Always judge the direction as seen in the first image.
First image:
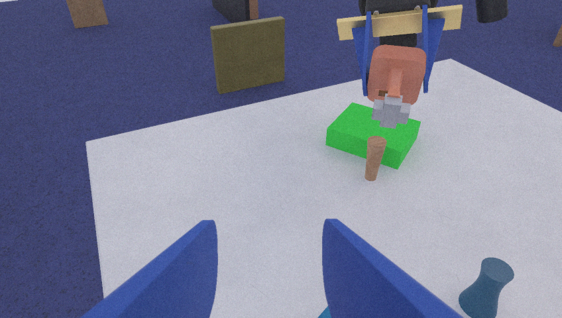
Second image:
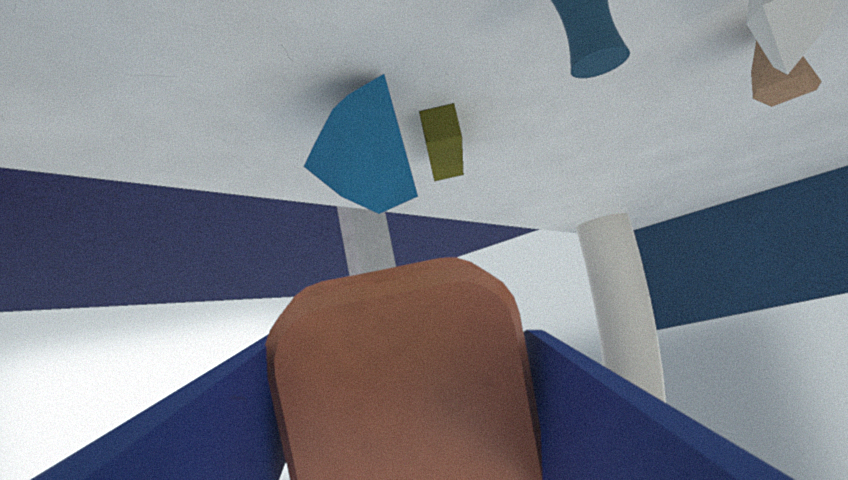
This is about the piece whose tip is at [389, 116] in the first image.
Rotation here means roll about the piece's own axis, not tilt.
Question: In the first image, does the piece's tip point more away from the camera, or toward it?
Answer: Toward
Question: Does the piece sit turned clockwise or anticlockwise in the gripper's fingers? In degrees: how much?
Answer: Clockwise, 11 degrees
